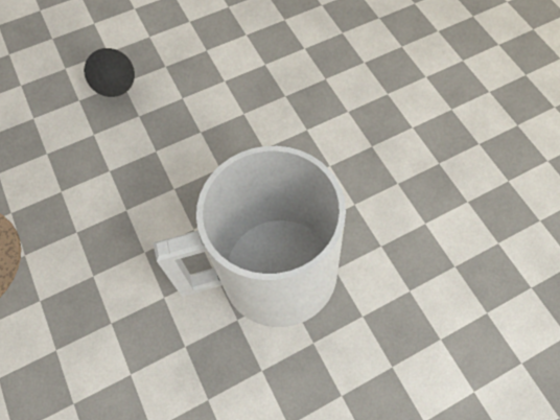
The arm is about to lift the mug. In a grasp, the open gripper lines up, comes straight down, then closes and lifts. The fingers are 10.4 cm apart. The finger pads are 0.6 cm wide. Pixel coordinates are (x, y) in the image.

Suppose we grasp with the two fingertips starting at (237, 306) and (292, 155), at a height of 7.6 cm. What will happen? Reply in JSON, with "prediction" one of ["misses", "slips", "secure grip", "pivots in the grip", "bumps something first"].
{"prediction": "secure grip"}
